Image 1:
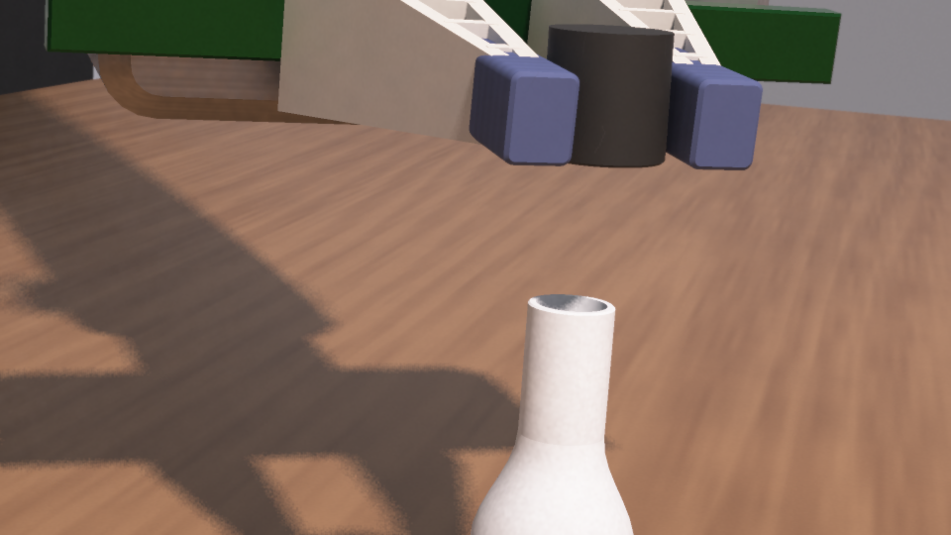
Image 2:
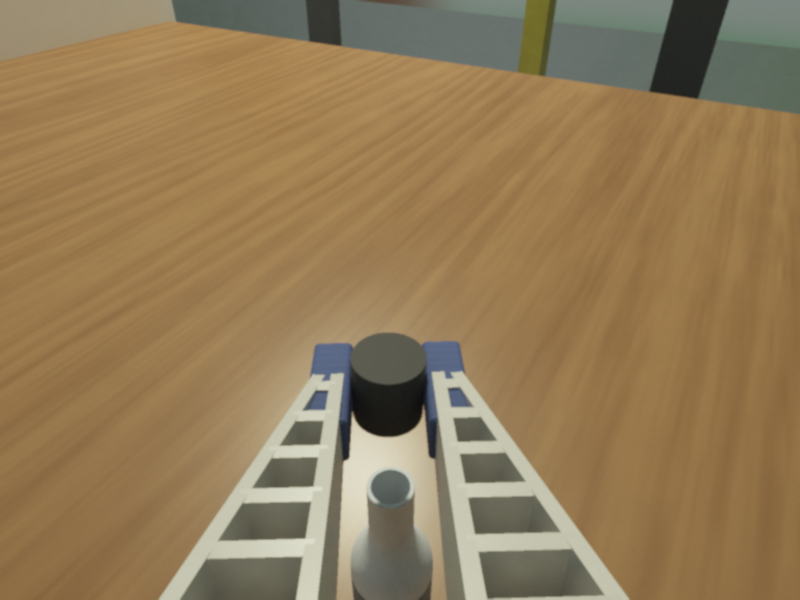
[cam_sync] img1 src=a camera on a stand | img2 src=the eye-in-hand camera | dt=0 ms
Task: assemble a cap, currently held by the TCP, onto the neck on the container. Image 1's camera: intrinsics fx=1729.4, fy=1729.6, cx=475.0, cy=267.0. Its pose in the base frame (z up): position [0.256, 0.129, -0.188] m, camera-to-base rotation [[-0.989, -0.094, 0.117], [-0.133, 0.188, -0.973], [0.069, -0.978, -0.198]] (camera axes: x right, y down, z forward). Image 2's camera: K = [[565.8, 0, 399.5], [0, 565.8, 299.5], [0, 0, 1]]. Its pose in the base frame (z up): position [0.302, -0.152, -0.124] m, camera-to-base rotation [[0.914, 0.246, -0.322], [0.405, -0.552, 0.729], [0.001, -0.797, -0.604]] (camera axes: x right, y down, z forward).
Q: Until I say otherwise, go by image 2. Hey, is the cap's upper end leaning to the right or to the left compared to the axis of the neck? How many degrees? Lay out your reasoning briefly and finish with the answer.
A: Leading end at (387, 410)
10 mm back along its center line: (388, 377)
If it were straight, that would be at (387, 377)
The difference has a component of 0.9 px to the right
At about 4.95 px/mm, that's 0.9 / 4.95 = 0.2 mm
Its upper end leans asin(0.2 / 10) = 1° that way, so its leading end points to the left
Final answer: 1° right

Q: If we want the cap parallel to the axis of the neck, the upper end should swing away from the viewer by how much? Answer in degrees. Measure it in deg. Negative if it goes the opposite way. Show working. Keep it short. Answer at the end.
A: Leading end at (387, 410)
10 mm back along its center line: (388, 377)
If it were straight, that would be at (387, 377)
The difference has a component of 0.0 px away from the viewer
At about 3.53 px/mm, that's 0.0 / 3.53 = 0.0 mm
Its upper end leans asin(0.0 / 10) = 0° that way
Final answer: 0

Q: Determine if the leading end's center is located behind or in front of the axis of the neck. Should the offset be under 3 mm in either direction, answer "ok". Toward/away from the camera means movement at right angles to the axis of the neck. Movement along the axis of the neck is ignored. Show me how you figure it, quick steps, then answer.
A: Image 2: leading end at (387, 410), neck at (390, 486)
Image 1: leading end at (602, 158), neck at (571, 303)
Let g be the gap along the axis, d the offset away from image 2's camera, and s the offset to the right in image 2
s ≈ -0.3 mm
In image 2 it looks 15.3 mm out along the axis: 0.57 g + 0.82 d = 15.3
In image 1 it looks 17.7 mm out along the axis: 0.98 g - 0.2 d - 0.08 s = 17.7
Solving: g = 19.1 mm, d = 5.4 mm
Final answer: Behind
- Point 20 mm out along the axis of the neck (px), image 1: (584, 145)
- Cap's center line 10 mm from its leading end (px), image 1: (608, 75)
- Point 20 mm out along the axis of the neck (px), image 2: (389, 428)
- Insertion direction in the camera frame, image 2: [0.00, 0.80, 0.60]
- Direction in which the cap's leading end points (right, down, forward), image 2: [-0.02, 0.80, 0.60]
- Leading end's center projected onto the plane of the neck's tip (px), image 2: (388, 466)
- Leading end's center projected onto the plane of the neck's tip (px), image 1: (589, 313)
